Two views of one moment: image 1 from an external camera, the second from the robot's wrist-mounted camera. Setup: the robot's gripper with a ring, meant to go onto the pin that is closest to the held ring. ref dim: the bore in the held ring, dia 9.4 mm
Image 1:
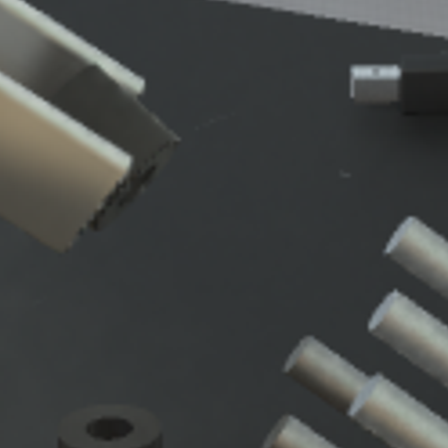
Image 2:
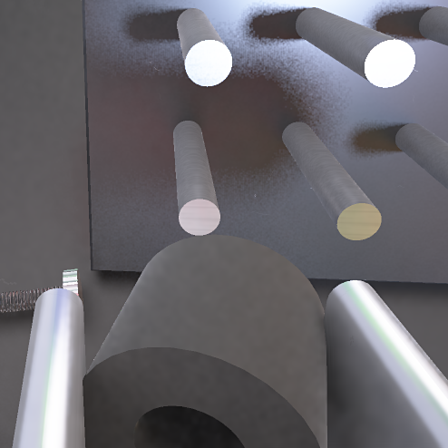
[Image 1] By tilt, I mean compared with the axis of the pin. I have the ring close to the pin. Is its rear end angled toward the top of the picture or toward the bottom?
Top

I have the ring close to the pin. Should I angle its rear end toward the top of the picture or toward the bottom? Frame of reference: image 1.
Bottom

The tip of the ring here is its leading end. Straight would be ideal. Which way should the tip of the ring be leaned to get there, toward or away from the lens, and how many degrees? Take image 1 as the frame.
Away from the lens, 14°

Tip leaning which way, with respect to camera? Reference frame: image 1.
Toward the camera.

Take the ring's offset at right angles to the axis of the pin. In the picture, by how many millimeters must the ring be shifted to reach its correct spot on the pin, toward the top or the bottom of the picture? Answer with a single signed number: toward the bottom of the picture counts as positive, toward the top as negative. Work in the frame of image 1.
+7.0 mm

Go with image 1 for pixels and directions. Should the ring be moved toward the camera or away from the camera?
away from the camera
